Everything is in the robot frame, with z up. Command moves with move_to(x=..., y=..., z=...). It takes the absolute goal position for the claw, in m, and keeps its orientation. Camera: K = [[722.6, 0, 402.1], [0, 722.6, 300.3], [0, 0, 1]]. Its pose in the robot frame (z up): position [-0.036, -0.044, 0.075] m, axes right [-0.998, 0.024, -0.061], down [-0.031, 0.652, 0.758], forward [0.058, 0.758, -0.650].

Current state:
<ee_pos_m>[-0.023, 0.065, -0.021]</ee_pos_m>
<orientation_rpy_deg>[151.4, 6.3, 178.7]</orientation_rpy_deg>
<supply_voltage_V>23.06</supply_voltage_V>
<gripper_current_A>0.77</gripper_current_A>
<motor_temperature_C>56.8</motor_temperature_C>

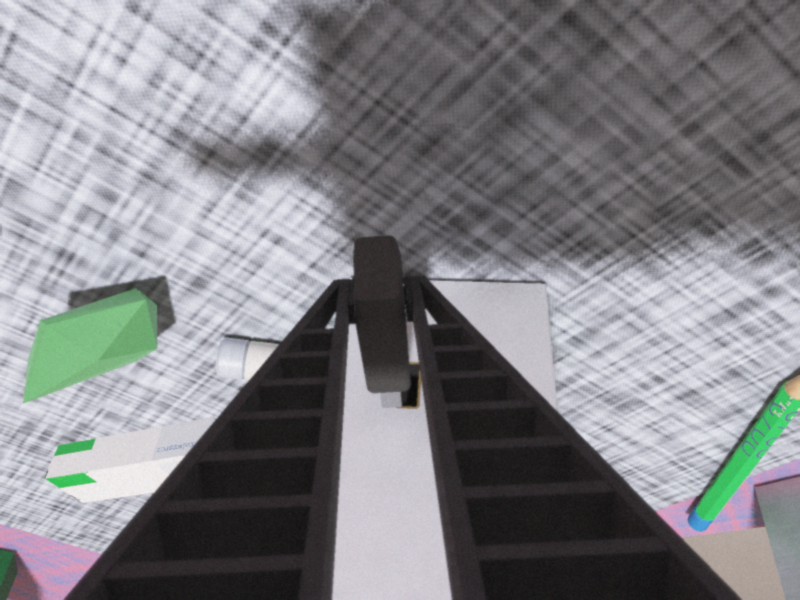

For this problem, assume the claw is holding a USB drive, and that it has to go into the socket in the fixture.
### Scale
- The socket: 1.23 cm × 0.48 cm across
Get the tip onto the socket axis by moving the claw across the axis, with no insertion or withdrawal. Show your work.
Now at [-0.023, 0.065, -0.021]
Move by [-0.004, 0.000, -0.004]
x: -0.023 - 0.004 = -0.027
y: 0.065 + 0.000 = 0.065
z: -0.021 - 0.004 = -0.025
Answer: move_to(x=-0.027, y=0.065, z=-0.025)
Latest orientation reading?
[151.4, 6.3, 178.7]
